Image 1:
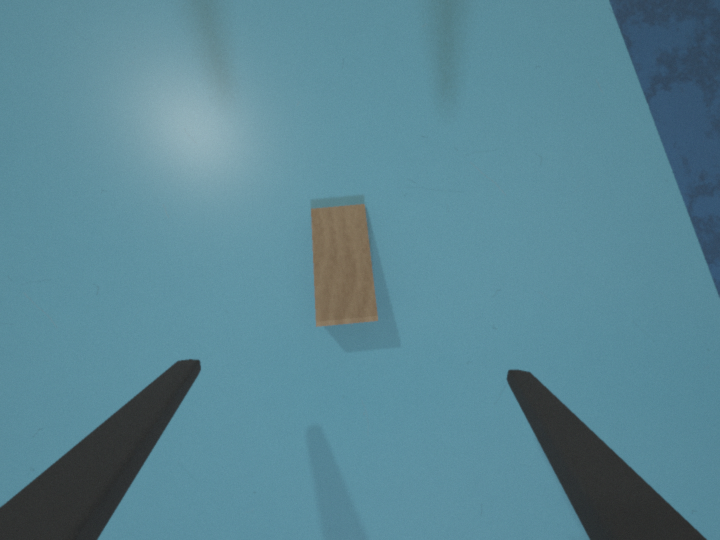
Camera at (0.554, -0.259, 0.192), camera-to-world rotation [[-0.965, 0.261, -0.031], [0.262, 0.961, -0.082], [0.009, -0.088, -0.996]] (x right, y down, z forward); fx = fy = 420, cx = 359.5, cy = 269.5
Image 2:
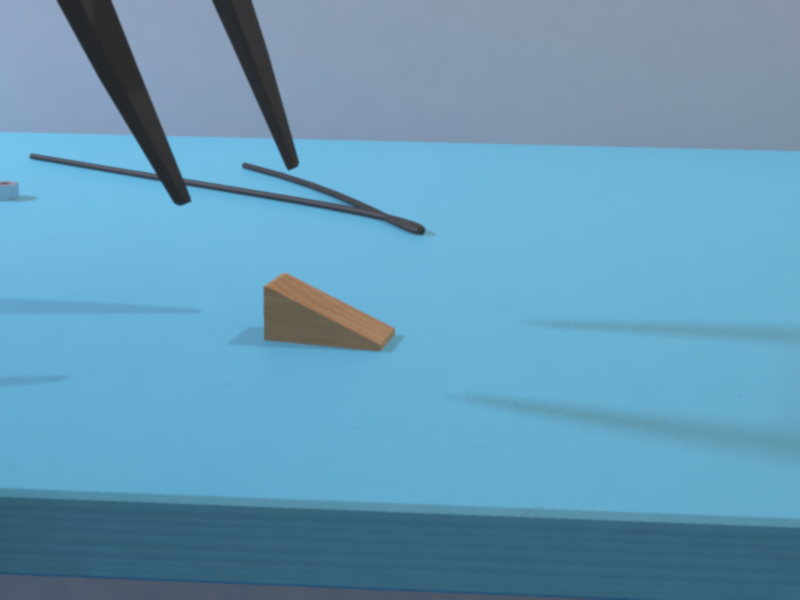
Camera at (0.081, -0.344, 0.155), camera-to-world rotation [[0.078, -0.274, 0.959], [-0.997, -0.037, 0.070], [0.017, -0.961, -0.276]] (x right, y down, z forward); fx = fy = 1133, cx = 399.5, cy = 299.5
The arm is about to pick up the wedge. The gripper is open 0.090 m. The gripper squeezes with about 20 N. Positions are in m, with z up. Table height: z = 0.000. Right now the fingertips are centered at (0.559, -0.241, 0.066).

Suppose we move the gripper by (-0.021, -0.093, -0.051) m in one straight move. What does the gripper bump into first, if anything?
Nothing

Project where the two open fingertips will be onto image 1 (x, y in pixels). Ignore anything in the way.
(242, 124) and (449, 132)

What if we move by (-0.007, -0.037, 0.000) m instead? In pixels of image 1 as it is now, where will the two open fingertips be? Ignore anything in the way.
(194, 239) and (492, 249)

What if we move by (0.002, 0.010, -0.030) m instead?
(231, 384) and (480, 392)

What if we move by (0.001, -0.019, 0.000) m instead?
(183, 303) and (486, 313)

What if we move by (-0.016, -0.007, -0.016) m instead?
(261, 324) and (530, 333)

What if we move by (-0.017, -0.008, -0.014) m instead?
(263, 322) and (535, 331)

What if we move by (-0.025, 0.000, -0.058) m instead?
(306, 331) and (514, 338)

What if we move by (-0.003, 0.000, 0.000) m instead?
(210, 362) and (516, 372)

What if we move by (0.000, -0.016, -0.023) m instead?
(214, 311) and (470, 320)
